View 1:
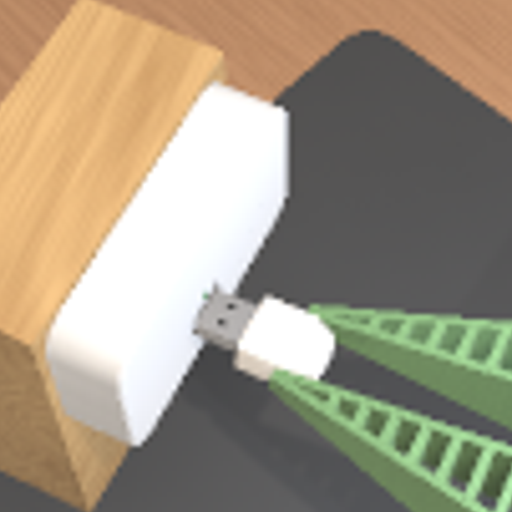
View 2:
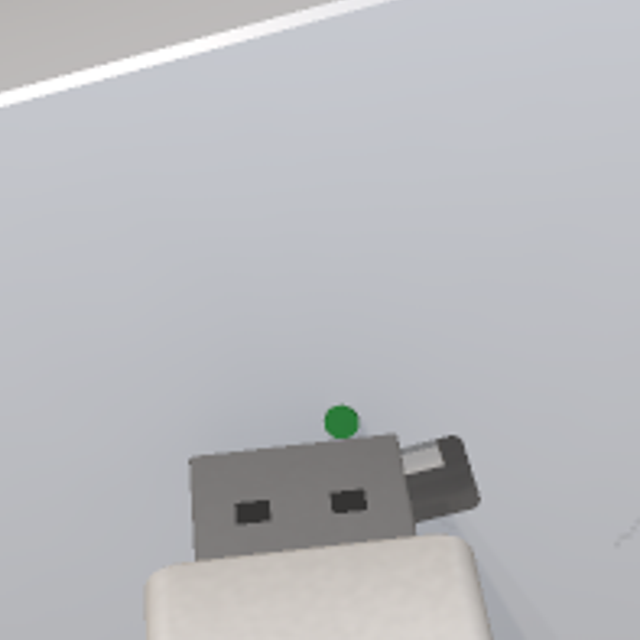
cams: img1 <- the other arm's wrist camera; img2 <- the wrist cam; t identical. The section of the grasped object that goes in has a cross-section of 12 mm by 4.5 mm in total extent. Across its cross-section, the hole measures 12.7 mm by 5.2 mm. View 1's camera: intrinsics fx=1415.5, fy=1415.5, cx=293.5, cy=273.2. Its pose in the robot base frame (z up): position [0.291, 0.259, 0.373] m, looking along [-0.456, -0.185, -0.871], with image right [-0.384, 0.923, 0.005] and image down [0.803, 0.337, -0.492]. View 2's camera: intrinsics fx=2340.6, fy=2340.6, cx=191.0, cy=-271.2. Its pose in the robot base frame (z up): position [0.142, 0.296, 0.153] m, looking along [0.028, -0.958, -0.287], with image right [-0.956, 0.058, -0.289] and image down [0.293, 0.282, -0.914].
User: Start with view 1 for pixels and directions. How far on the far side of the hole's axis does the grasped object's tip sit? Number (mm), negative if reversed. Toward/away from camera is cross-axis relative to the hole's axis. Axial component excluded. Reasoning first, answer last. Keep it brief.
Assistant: View 1: tip at (204, 310), hole at (206, 304)
View 2: tip at (296, 474), hole at (366, 496)
Let g be the gap along the axis, d the offset away from view 1's camera, and s the offset downward in view 1
s ≈ 1.5 mm
In view 1 it looks 0.1 mm out along the axis: 0.97 g + 0.26 d = 0.1
In view 2 it looks -3.9 mm across the axis (right is positive): 0.56 d - 0.83 s = -3.9
Solving: g = 1.4 mm, d = -4.7 mm
Answer: -4.7
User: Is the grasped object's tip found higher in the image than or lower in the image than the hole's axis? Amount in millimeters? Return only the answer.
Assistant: 1.5 mm lower
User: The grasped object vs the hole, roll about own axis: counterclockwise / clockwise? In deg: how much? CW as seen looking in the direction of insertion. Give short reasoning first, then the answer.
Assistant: Across its tip, its midline runs from (193, 328) to (215, 293)
Matched to the hole, that would run from (193, 331) to (215, 290)
So it's rolled about 11° clockwise
Answer: 11° clockwise
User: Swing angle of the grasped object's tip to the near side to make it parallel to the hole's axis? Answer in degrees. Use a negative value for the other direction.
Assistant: -3
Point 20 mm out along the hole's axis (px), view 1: (280, 337)
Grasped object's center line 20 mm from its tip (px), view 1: (280, 343)
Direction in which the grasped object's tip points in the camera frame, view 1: [-0.91, -0.39, 0.16]
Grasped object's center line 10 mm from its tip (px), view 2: (311, 593)
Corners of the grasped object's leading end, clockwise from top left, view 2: (188, 454), (397, 430), (403, 495), (196, 519)
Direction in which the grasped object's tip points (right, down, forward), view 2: [-0.04, -0.33, 0.94]
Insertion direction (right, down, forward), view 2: [0.00, -0.30, 0.95]
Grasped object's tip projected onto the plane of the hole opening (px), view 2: (295, 460)
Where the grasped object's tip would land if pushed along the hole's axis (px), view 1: (199, 308)
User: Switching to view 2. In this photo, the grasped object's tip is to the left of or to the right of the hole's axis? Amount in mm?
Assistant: 3.9 mm left
